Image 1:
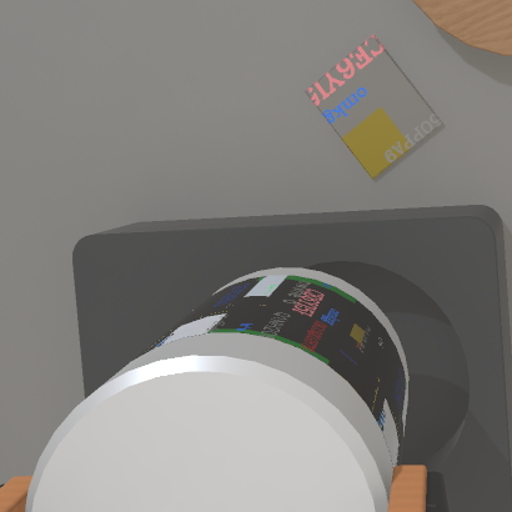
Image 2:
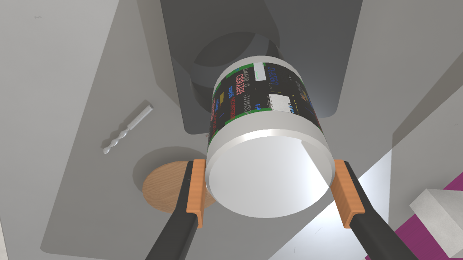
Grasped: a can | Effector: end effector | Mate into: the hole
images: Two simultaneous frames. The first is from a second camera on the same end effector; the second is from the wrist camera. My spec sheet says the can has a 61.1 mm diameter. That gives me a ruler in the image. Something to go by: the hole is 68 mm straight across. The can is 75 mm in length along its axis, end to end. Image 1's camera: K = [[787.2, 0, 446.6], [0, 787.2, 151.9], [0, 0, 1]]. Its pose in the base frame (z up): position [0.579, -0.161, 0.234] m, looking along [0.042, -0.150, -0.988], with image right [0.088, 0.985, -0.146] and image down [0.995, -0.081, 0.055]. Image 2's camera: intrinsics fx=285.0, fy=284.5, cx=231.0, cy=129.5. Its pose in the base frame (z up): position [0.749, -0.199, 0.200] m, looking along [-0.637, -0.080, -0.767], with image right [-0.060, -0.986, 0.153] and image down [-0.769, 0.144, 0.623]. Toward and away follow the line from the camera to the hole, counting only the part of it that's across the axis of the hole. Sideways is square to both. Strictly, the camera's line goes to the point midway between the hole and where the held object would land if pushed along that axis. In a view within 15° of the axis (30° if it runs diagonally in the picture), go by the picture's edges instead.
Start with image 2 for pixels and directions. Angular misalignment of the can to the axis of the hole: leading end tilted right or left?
Right
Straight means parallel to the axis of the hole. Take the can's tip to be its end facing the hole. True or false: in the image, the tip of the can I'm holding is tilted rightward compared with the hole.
True
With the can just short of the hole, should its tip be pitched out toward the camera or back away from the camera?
Out toward the camera
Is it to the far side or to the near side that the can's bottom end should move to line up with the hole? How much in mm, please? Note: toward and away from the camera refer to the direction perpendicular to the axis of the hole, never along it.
8.6 mm to the near side
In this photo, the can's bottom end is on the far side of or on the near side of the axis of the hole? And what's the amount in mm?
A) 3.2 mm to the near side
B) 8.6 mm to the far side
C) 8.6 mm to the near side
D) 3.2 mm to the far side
B
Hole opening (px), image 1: (347, 382)
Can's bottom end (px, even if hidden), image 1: (291, 382)
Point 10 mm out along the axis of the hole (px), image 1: (337, 395)
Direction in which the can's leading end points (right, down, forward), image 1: [-0.01, -0.06, 1.00]
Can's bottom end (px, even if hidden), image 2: (258, 97)
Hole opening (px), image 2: (239, 79)
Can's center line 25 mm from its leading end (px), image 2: (261, 119)
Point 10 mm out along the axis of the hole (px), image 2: (241, 87)
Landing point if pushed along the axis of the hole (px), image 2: (253, 85)
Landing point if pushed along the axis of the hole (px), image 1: (310, 363)
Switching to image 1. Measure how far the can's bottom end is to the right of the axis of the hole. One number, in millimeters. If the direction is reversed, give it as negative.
-10.6
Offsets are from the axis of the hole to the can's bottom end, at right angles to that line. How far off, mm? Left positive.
10.6 mm
